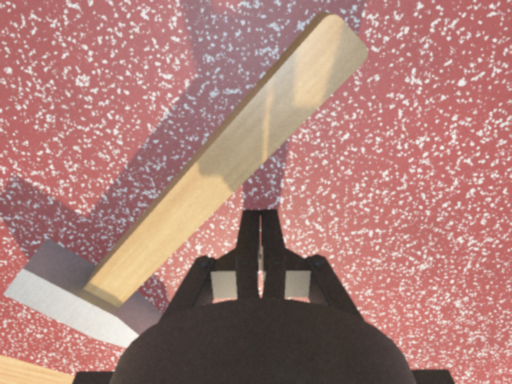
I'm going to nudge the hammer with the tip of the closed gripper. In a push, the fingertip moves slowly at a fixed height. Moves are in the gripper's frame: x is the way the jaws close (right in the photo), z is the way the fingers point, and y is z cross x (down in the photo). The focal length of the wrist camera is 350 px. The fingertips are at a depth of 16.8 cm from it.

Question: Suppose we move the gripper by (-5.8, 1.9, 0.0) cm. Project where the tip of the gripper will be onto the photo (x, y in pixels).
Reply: (147, 253)

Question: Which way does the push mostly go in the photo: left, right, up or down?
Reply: left

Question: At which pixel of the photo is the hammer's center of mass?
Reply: (100, 287)

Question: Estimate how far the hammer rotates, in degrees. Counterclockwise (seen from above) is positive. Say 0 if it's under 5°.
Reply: 20
